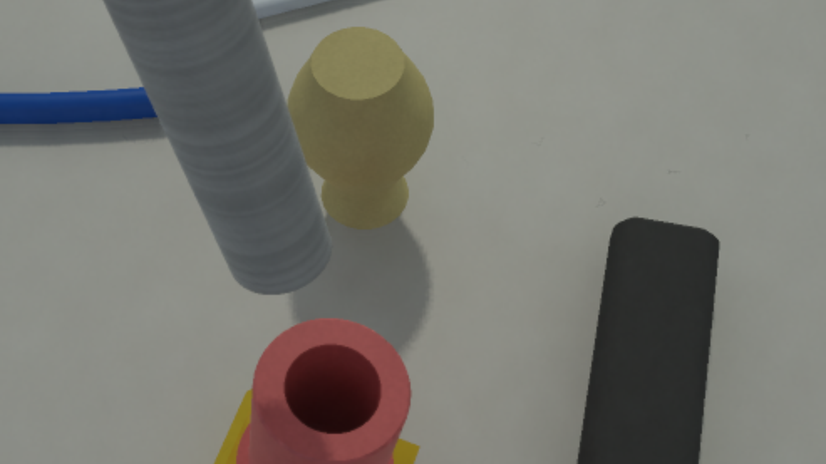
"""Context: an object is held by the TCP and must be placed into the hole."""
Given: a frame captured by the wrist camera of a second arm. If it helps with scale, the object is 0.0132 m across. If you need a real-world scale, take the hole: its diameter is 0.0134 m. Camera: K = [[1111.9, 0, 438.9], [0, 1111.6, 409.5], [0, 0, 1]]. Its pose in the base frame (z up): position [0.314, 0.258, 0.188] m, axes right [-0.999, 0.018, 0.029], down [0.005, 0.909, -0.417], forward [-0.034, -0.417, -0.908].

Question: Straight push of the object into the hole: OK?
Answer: Not yet. Tilt the object's rear end 18° right and 8° toward the camera, pivoting on its tip. Shift the object 9.2 mm right and 9.1 mm toward the camera. Then guide it straight in.
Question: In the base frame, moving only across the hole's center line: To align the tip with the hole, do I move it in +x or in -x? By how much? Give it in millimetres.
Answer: -x, 8.1 mm
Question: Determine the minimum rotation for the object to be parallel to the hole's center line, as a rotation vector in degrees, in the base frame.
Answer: [-9, -17, 0]
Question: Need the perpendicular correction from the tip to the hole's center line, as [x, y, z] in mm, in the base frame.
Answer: [-8.1, 10.0, -1.7]
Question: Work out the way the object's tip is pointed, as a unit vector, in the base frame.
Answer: [-0.16, 0.11, -0.98]
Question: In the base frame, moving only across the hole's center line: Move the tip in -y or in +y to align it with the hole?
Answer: +y
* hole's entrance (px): (333,388)
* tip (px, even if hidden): (281,256)
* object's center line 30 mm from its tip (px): (207,71)
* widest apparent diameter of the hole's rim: 98 px
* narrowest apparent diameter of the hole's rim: 89 px
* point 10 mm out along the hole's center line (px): (339,358)
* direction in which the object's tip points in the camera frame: [0.13, 0.51, 0.85]
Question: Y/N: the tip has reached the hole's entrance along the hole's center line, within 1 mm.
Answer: no
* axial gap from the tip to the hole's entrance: 17.9 mm
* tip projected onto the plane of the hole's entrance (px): (276,319)
